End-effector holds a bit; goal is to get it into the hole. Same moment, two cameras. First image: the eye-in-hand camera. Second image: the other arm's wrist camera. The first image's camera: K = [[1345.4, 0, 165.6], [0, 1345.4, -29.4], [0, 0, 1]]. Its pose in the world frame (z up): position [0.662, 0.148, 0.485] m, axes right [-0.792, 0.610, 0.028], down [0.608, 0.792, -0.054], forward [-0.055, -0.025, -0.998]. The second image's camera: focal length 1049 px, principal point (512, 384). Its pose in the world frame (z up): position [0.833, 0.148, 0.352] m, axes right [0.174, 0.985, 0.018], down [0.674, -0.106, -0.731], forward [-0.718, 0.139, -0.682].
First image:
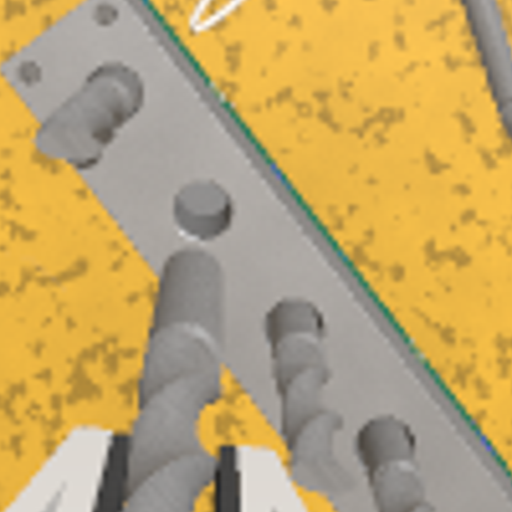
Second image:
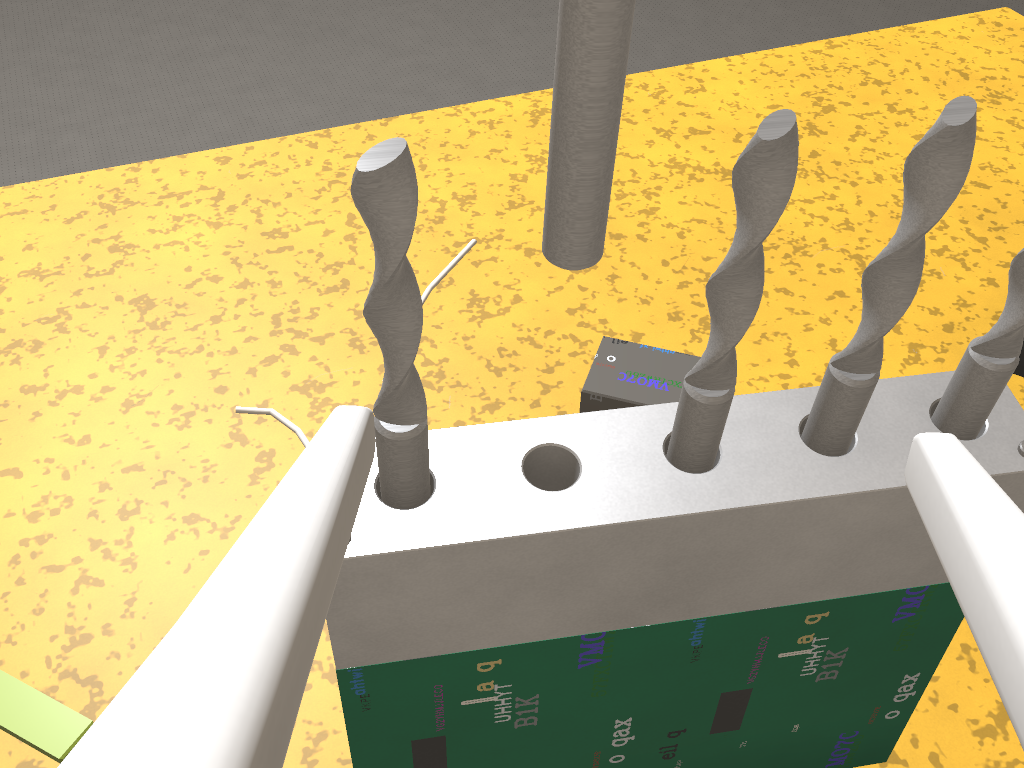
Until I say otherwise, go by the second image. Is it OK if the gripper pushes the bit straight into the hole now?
No. Shift the bit 1.0 mm away from the camera. Then slide it straight in.
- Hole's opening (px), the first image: (203, 211)
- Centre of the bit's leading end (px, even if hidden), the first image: (192, 277)
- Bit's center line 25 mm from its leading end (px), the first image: (188, 312)
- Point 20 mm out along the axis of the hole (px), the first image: (201, 227)
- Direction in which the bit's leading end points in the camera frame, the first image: [0.04, 0.00, 1.00]
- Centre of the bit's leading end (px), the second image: (572, 254)
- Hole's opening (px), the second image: (551, 466)
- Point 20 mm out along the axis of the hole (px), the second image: (557, 411)
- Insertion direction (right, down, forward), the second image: [-0.03, 0.67, 0.74]
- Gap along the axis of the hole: 66.4 mm
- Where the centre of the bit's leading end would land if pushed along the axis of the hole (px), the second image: (550, 470)
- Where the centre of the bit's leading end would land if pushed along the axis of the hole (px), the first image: (198, 212)
